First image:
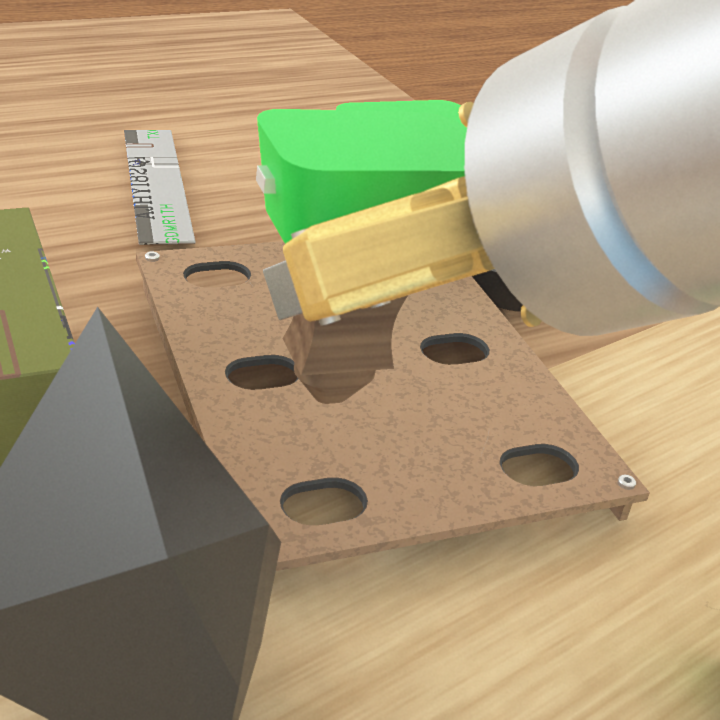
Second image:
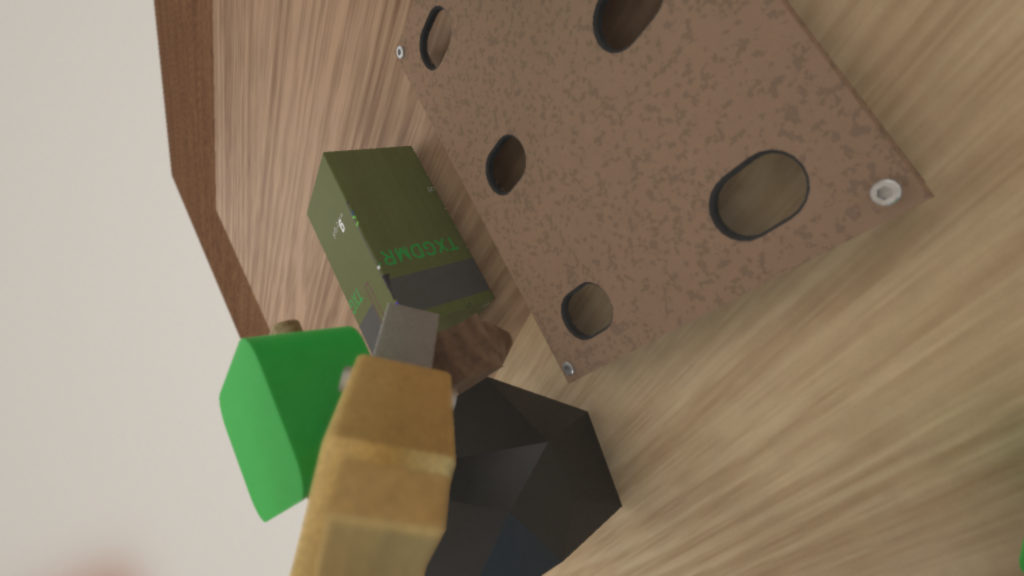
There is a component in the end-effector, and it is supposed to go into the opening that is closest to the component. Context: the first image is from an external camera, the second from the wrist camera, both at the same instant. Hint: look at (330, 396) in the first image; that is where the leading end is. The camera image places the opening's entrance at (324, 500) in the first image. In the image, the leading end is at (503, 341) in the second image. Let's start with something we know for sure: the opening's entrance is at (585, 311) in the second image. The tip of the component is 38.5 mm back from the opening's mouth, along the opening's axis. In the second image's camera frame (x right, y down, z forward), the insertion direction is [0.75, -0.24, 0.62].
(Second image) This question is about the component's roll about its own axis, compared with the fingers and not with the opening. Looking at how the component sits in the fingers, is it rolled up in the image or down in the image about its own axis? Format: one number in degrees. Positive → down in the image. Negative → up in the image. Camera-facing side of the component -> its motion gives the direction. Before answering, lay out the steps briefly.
Across its leading end, its midline runs from (499, 332) to (507, 349)
Square in the fingers, that would run from (497, 334) to (509, 347)
So it's rolled about 22° down in the image
Answer: 22

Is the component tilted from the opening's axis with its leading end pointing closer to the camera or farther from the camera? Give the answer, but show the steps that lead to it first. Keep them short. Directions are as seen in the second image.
Leading end at (503, 341)
50 mm back along its center line: (364, 396)
If it were straight, that would be at (361, 398)
The difference has a component of 3.5 px closer to the camera
At about 1.3 px/mm, that's 3.5 / 1.3 = 2.7 mm
Its back end leans asin(2.7 / 50) = 3° that way, so its leading end points farther from the camera
Answer: farther

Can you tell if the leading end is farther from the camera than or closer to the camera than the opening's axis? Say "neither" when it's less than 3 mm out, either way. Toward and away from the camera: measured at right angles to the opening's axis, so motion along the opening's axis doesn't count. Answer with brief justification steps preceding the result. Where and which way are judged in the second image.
The second image: leading end at (503, 341), opening at (585, 311)
The first image: leading end at (330, 396), opening at (324, 500)
Let g be the gap along the axis, d the offset away from the second image's camera, and s the offset downward in the second image
s ≈ -1.3 mm
In the second image it looks 28.3 mm out along the axis: 0.7 g + 0.71 d = 28.3
In the first image it looks -1.9 mm across the axis (right is positive): -0.97 d + 0.26 s = -1.9
Solving: g = 38.8 mm, d = 1.6 mm
Answer: neither

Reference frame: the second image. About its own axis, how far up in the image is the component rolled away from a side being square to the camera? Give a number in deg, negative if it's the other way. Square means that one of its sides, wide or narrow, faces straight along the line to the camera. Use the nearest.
9

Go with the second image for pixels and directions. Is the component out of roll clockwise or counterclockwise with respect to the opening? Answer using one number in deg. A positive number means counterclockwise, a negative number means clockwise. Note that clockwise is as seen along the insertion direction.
-1
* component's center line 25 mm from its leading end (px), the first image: (343, 321)
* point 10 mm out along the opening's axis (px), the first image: (327, 475)
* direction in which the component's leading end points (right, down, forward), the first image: [-0.16, 0.82, 0.55]
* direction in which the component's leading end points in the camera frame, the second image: [0.72, -0.22, 0.66]
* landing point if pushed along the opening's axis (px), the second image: (581, 309)
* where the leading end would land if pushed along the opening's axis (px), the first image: (318, 498)

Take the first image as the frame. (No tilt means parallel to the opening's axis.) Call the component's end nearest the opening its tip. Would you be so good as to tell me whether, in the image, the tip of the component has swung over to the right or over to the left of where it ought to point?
It has swung 3° over to the left.

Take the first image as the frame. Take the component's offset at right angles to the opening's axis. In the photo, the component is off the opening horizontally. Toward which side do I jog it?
The right side

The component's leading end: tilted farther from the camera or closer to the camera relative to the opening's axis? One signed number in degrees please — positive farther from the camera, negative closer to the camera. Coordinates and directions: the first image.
-1
